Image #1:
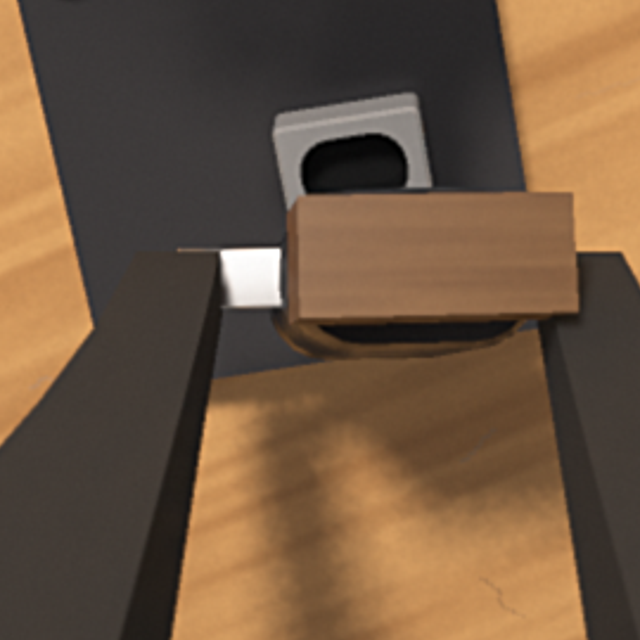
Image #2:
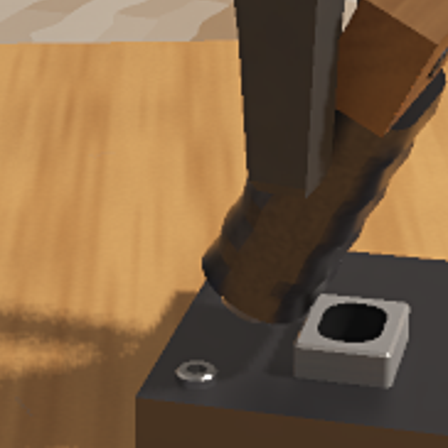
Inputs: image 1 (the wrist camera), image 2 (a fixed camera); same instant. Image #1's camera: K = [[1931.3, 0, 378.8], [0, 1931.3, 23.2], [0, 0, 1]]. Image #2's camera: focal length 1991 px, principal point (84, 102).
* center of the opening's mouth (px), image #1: (354, 171)
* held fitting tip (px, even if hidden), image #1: (372, 291)
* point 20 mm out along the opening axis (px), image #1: (352, 258)
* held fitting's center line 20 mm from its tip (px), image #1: (396, 277)
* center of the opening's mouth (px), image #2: (352, 322)
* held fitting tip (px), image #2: (252, 296)
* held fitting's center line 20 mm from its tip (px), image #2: (325, 170)
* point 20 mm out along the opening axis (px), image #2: (355, 156)
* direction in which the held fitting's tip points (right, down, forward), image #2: [-0.34, 0.74, 0.58]
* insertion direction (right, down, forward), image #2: [0.03, 0.94, 0.34]
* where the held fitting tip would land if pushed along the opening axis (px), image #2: (252, 310)
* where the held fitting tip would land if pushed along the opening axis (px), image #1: (372, 283)
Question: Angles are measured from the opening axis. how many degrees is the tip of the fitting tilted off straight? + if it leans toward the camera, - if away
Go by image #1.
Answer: -28°
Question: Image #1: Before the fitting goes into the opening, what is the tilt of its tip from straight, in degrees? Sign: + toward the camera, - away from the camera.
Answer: -28°
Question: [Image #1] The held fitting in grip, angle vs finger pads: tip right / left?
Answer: left
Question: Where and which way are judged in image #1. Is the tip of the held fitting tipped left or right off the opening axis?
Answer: left
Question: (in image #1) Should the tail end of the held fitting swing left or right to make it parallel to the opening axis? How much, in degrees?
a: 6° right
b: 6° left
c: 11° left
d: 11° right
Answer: b
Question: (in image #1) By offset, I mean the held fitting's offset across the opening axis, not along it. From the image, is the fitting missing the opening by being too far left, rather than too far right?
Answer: No
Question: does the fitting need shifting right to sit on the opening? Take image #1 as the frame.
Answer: no
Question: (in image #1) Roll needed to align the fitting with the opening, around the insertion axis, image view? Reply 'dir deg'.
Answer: ccw 10
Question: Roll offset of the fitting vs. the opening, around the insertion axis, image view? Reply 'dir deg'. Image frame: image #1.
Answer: cw 10
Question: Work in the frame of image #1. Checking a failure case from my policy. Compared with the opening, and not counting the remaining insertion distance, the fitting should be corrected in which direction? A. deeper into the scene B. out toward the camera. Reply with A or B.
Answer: B
